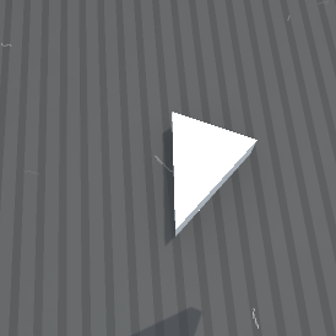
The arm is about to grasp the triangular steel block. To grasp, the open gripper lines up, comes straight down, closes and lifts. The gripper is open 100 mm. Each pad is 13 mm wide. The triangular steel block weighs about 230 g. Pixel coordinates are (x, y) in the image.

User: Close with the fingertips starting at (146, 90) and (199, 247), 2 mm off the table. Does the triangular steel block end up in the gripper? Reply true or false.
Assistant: true
